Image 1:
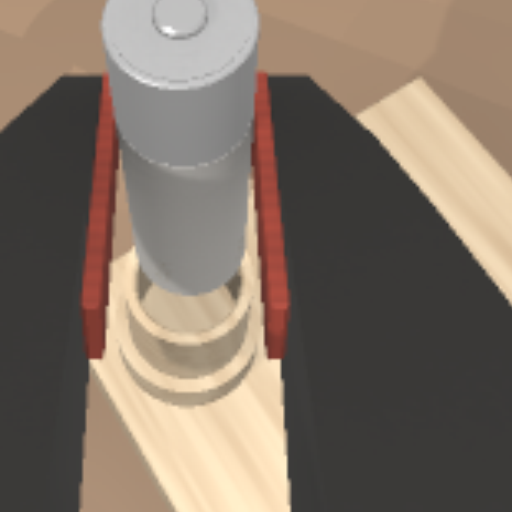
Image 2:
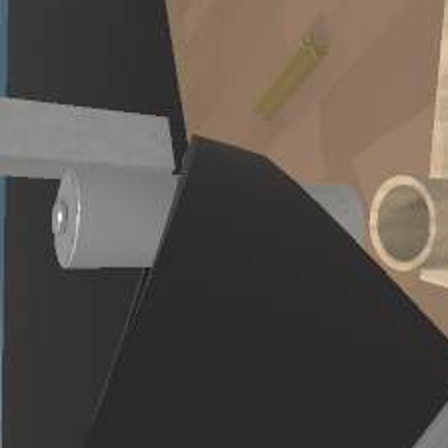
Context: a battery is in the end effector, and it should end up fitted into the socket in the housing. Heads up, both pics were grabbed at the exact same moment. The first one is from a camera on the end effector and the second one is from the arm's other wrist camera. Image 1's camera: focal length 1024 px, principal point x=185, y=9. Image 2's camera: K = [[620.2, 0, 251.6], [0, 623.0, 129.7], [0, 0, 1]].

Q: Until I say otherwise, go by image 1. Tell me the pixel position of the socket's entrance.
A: x=188, y=278

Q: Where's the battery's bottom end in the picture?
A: x=190, y=242

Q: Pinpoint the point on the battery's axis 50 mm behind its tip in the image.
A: x=180, y=18

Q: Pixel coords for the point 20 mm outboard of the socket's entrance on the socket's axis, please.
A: x=189, y=220

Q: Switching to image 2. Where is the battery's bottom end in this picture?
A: x=341, y=223

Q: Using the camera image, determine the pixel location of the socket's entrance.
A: x=400, y=222

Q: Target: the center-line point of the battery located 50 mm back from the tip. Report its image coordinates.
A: x=64, y=217

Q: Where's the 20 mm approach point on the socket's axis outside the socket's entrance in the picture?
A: x=318, y=219

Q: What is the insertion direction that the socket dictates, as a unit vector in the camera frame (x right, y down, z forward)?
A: [0.86, 0.10, 0.49]

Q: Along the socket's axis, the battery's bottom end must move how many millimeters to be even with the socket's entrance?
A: 15.6 mm

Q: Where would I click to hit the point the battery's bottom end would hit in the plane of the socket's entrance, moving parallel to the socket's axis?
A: x=404, y=225

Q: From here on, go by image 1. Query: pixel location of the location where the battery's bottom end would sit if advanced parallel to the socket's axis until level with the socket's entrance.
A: x=189, y=286

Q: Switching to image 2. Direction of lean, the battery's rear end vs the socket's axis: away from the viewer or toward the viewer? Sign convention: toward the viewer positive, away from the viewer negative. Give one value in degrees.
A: -1

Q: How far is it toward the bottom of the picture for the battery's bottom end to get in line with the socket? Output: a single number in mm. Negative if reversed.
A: -0.6

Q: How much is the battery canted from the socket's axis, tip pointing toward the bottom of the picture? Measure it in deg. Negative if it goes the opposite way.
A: -1
